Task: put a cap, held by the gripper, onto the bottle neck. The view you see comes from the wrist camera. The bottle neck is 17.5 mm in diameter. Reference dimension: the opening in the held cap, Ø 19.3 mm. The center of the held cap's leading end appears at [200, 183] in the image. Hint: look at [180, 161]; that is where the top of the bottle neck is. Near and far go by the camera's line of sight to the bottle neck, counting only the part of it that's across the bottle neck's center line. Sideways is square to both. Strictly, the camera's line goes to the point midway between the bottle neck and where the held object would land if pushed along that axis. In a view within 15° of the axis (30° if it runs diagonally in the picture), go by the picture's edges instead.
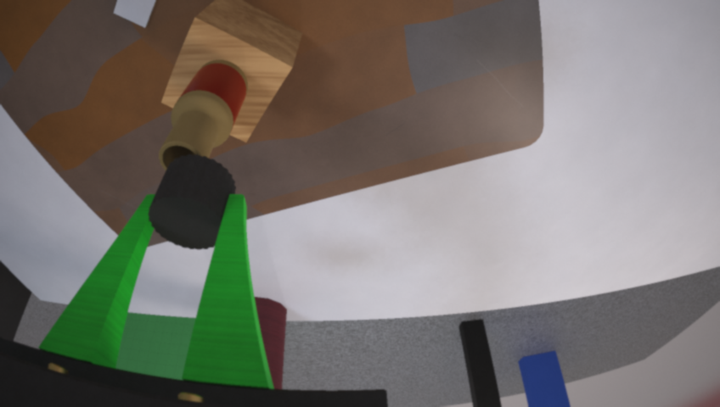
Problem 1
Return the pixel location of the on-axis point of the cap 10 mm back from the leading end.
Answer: [192, 205]
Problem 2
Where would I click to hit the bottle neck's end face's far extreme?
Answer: [174, 177]
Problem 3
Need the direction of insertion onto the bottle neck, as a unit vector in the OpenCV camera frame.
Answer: [-0.04, -0.72, 0.69]
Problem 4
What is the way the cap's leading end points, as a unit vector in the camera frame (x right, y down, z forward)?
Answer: [-0.05, -0.73, 0.68]
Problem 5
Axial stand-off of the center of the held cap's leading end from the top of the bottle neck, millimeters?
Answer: 9.3 mm
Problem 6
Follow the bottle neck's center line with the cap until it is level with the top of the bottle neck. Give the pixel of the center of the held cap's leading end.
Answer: [207, 164]
